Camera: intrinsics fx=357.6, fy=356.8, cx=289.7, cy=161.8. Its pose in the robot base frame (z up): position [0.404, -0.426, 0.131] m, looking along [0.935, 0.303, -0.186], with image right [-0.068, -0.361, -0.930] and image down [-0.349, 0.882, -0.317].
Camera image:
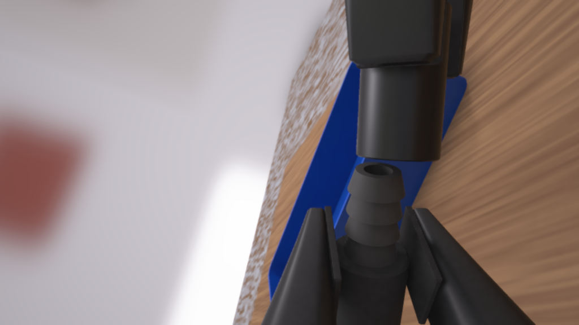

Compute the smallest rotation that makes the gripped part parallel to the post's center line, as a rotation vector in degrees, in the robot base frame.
[-2, -5, -13]
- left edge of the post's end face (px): [355, 167]
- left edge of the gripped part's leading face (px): [356, 155]
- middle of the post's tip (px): [378, 169]
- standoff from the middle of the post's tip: 3.5 mm
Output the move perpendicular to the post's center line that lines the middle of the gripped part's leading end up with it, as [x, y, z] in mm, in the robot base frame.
[1.3, 1.2, 3.3]
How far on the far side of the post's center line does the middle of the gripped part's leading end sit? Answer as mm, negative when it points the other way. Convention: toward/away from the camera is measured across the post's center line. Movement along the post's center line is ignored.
0.0
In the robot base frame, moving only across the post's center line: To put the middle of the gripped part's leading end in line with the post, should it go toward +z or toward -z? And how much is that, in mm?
+z, 3.3 mm
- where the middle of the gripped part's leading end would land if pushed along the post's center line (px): [395, 171]
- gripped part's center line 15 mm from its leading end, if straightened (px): [405, 89]
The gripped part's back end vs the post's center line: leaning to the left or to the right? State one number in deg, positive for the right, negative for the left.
-3
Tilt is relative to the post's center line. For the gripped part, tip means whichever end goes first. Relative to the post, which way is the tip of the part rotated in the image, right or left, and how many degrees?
Right, 3 degrees
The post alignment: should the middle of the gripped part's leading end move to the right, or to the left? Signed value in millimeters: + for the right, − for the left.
-3.7
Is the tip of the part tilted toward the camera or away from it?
toward
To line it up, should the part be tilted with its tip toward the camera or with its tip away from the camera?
Tilt it 14° with its tip away from the camera.
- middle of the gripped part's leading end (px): [396, 157]
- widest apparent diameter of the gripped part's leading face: 84 px
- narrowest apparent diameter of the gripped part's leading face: 7 px
